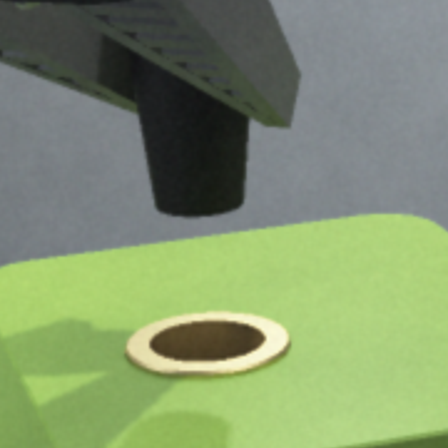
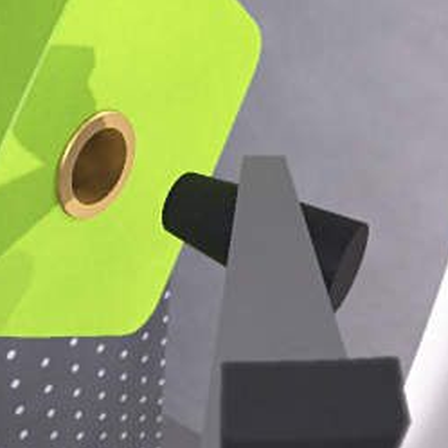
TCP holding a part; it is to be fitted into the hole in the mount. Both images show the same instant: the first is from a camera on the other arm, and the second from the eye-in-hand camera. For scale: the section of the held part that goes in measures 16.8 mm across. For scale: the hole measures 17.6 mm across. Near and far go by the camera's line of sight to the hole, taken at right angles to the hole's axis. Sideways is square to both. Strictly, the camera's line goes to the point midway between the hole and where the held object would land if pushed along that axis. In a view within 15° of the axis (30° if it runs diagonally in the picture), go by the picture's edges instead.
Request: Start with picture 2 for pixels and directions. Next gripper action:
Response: It's lined up and straight, so push it straight in.
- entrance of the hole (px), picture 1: (207, 340)
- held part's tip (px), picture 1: (199, 203)
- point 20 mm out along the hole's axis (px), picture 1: (200, 210)
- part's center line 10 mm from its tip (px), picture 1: (195, 134)
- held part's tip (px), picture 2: (181, 202)
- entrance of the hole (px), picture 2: (100, 166)
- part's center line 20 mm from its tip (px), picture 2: (271, 240)
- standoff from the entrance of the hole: 20.9 mm
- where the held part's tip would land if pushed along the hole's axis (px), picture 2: (100, 165)
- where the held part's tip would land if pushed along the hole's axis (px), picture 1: (207, 339)
